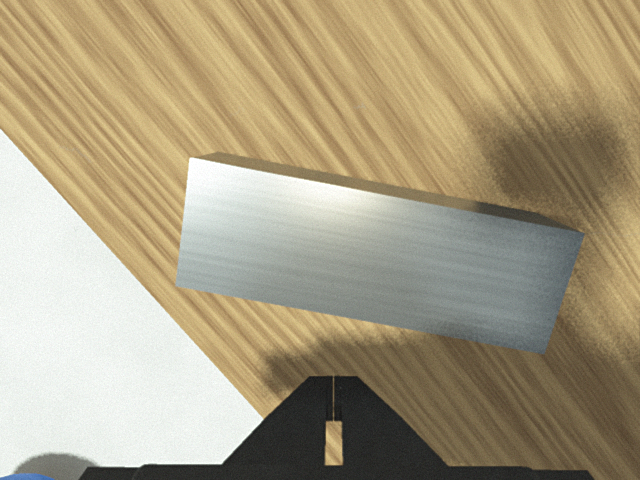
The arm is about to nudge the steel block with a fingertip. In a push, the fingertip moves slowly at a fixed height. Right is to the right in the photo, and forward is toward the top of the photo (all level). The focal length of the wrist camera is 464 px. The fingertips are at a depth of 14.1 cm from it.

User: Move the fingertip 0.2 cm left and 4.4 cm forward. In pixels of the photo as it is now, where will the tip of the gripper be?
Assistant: [325, 244]

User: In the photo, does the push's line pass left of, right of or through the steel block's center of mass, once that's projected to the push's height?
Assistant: Left of it

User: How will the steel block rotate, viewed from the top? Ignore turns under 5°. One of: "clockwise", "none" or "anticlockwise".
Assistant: clockwise

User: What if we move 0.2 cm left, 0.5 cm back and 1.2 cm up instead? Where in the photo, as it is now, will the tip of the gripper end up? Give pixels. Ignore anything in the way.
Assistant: [325, 422]
